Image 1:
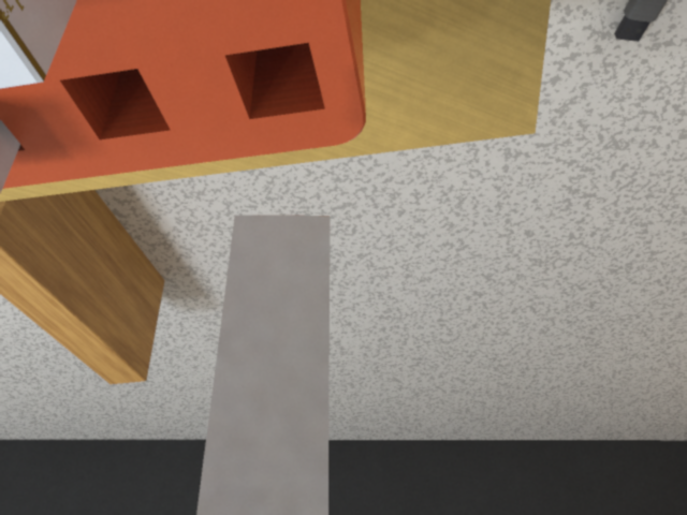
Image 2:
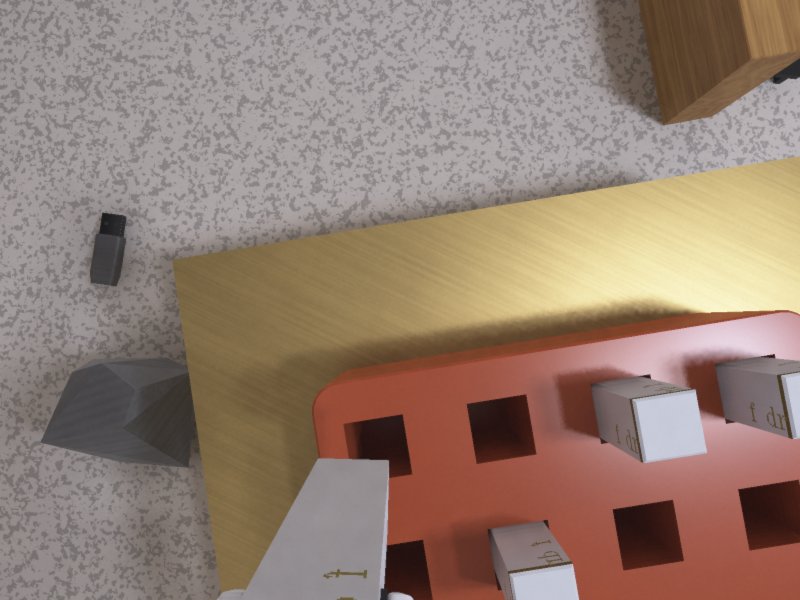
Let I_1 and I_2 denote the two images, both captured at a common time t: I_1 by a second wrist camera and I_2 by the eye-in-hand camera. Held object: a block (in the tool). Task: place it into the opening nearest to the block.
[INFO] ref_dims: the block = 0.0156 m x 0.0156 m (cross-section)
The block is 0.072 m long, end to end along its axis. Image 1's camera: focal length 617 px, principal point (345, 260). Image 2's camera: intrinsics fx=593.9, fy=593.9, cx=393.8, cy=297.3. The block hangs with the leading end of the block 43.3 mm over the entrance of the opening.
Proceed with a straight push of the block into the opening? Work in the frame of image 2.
No. Roll the block 10.7° counterclockwise, as seen from its tail end. Shift the block 3.6 mm right. Then push it straight in.
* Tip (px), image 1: (285, 241)
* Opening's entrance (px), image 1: (277, 83)
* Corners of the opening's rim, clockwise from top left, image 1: (224, 55), (308, 42), (325, 109), (249, 119)
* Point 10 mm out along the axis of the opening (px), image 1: (274, 114)
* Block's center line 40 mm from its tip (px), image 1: (271, 472)
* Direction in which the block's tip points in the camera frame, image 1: [-0.01, -0.81, 0.59]
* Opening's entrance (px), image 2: (377, 449)
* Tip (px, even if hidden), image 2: (352, 494)
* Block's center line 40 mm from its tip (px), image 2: (331, 576)
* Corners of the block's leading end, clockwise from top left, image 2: (321, 460), (386, 462), (384, 527), (319, 525)
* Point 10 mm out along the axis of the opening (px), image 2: (376, 456)
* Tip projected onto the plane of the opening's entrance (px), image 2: (365, 451)
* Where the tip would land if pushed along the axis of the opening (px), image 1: (293, 80)
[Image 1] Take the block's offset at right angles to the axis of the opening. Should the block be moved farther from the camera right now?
Yes
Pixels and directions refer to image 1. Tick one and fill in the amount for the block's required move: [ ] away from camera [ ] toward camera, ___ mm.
Away from camera, 1.1 mm
